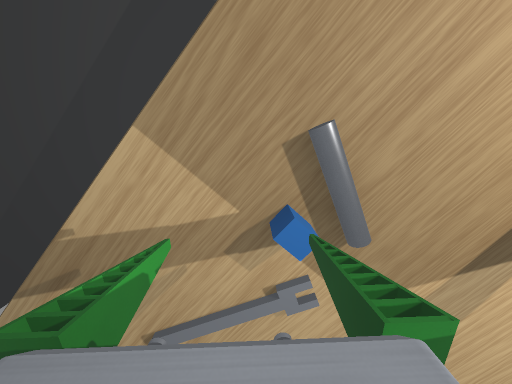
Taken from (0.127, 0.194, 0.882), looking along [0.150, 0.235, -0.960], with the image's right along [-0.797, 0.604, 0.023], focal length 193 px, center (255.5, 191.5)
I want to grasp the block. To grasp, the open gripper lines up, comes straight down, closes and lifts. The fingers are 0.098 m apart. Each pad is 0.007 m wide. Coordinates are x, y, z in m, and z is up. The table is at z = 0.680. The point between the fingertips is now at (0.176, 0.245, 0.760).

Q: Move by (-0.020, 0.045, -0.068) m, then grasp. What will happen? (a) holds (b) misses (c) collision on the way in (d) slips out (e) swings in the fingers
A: a

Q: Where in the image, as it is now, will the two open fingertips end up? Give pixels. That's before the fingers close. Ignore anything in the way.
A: (238, 228) and (328, 225)

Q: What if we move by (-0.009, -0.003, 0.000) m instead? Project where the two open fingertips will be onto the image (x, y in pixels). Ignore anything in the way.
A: (176, 233) and (316, 228)

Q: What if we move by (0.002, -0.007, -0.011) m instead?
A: (167, 230) and (297, 225)

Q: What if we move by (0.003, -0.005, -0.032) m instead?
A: (178, 221) and (292, 217)

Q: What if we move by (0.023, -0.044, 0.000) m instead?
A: (99, 215) and (246, 211)
